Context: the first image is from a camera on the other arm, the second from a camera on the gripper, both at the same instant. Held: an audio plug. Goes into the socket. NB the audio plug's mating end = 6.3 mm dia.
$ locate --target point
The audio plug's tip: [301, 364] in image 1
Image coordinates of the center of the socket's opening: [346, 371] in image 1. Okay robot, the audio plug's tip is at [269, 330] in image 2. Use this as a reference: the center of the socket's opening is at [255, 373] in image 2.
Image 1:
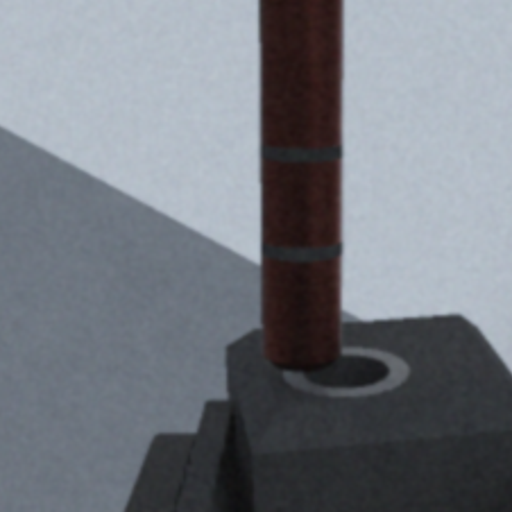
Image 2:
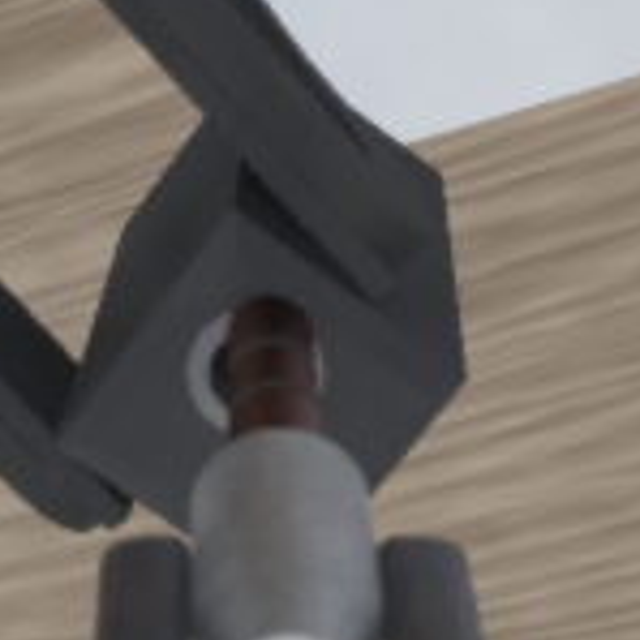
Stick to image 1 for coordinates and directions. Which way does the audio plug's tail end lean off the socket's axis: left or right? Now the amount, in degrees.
Right, 1°
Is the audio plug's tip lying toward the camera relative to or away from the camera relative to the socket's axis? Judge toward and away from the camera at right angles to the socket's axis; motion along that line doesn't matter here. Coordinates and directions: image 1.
Toward
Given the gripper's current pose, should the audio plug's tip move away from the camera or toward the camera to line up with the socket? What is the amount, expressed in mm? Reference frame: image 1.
Away, 2 mm
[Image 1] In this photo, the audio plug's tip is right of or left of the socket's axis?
Left
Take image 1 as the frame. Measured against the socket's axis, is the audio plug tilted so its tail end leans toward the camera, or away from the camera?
Away
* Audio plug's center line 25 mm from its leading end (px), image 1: [301, 42]
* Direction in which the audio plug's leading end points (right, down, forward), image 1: [-0.01, 0.97, 0.23]
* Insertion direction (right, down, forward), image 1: [0.01, 0.95, 0.32]
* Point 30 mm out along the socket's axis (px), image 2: [238, 520]
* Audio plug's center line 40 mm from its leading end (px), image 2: [284, 584]
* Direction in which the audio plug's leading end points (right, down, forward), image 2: [0.00, -0.47, 0.88]
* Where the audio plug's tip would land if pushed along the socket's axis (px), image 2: [269, 323]
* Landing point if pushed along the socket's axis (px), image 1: [302, 382]
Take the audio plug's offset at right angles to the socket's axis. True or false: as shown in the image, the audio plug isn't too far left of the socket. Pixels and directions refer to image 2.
True
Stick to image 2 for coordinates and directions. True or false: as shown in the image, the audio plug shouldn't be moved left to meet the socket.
False
